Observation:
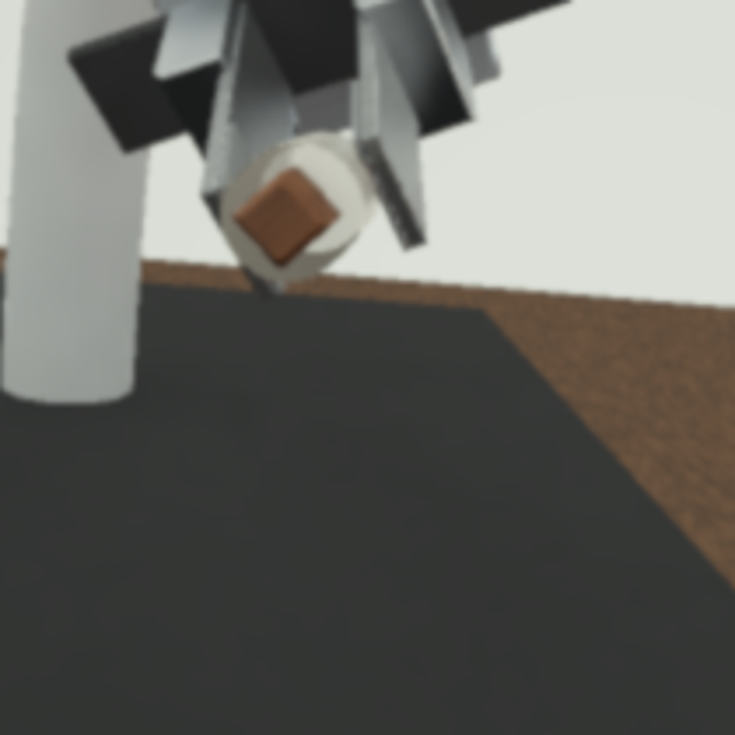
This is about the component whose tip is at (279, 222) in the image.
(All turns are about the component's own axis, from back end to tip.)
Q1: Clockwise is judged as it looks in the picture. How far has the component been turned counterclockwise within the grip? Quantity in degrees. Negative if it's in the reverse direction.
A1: 22

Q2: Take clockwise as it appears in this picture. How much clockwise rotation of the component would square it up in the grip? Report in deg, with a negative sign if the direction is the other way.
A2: 22

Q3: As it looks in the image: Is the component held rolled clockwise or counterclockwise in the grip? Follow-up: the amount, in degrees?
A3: 22° counterclockwise
